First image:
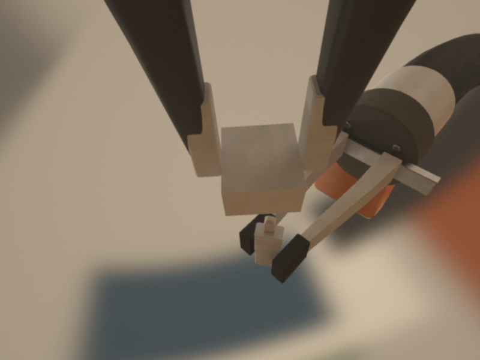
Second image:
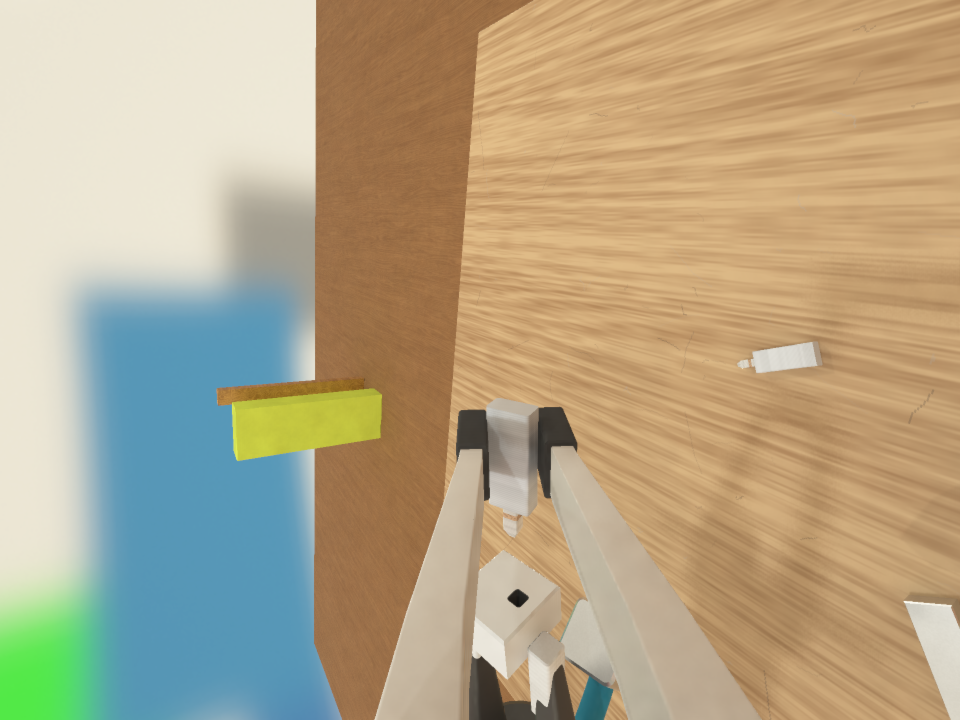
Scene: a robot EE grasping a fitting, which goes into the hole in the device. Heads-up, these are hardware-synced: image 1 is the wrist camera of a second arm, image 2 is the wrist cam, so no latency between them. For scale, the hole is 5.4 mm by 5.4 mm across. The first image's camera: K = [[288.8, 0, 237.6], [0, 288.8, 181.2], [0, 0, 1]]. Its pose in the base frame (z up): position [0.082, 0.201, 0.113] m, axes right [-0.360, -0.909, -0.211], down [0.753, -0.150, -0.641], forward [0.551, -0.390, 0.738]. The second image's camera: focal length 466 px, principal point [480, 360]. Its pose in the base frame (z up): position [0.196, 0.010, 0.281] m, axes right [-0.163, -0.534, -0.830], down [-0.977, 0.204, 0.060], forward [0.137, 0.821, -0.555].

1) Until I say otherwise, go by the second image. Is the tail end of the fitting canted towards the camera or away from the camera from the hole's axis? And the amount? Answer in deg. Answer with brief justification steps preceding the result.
If it were straight, the fitting would be seen about 47° from end-on
It's seen about 50° from end-on
Its tail end leans 50 - 47 = 3° away from the camera, so its tip points towards the camera
So: Away, 3°

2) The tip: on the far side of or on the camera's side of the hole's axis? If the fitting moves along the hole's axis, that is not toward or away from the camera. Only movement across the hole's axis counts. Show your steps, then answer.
The second image: tip at [513, 534], hole at [518, 598]
The first image: tip at [270, 218], hole at [274, 183]
Let g be the gap along the axis, d the offset away from the second image's camera, and s the offset to the right in the second image
s ≈ 0.0 mm
In the second image it looks 17.7 mm out along the axis: 0.65 g + 0.76 d = 17.7
In the first image it looks -0.6 mm across the axis (right is positive): -0.57 d + 0.82 s = -0.6
Solving: g = 26.0 mm, d = 1.1 mm
So: Far side

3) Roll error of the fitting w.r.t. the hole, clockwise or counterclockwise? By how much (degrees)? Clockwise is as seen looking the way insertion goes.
Counterclockwise, 14°

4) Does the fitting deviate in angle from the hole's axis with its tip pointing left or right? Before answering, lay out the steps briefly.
Tip at [513, 534]
30 mm back along its center line: [512, 450]
If it were straight, that would be at [507, 453]
The difference has a component of 5.6 px right
At about 3.45 px/mm, that's 5.6 / 3.45 = 1.6 mm
Its tail end leans asin(1.6 / 30) = 3° that way, so its tip points left
So: Left

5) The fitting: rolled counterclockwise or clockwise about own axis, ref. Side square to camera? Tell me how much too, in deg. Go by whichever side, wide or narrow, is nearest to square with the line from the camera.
Clockwise, 28°

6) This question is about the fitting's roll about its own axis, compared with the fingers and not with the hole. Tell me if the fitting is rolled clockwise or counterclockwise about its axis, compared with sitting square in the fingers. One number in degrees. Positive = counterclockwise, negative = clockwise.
-32

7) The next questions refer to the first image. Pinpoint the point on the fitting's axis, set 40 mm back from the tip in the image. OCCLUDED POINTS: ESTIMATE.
[267, 256]

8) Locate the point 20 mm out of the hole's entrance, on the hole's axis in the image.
[272, 209]

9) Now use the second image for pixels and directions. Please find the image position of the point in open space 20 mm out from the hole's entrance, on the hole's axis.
[514, 552]

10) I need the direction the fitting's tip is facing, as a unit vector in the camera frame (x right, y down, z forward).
[0.03, 0.94, 0.33]

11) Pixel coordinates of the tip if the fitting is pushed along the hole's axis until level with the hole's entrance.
[517, 595]

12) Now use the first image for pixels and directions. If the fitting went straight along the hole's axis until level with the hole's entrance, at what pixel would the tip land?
[272, 185]
